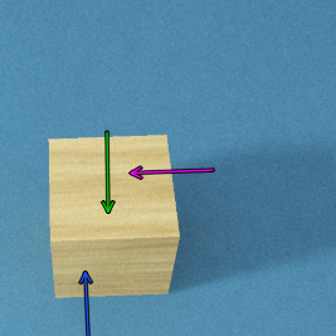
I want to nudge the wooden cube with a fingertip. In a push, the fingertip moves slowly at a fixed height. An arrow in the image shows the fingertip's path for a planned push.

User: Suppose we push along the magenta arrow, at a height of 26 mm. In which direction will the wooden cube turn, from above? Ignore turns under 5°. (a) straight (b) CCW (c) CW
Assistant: b
